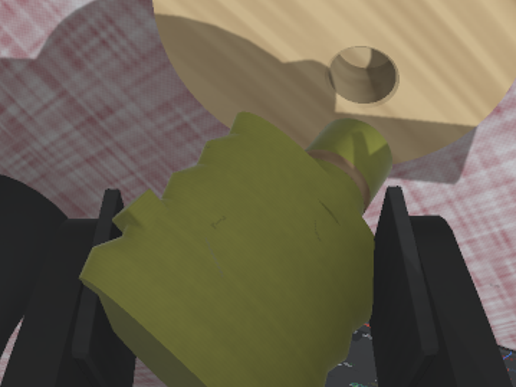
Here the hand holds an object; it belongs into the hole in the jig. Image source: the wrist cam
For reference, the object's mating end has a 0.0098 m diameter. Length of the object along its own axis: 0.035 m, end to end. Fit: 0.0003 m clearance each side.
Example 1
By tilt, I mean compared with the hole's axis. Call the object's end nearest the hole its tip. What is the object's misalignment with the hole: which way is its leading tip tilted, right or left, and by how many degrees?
Right, 21 degrees
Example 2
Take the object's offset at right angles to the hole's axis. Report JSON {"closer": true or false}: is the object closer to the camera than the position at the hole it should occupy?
{"closer": true}
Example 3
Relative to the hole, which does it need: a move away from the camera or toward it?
away
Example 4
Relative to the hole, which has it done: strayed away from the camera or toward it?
toward
